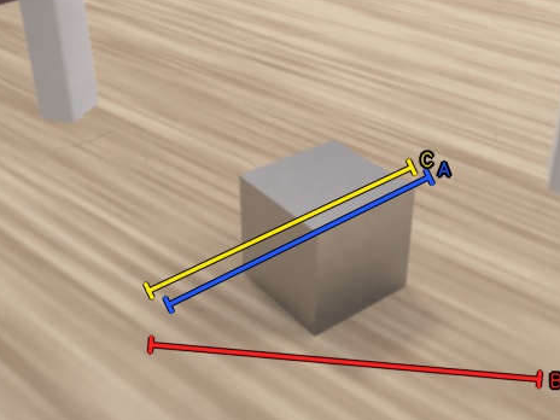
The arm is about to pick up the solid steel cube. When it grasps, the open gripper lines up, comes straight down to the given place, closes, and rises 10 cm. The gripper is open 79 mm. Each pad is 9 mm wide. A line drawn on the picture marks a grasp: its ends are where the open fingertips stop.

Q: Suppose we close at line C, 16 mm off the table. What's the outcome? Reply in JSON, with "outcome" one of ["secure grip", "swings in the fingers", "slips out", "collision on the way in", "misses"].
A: {"outcome": "secure grip"}
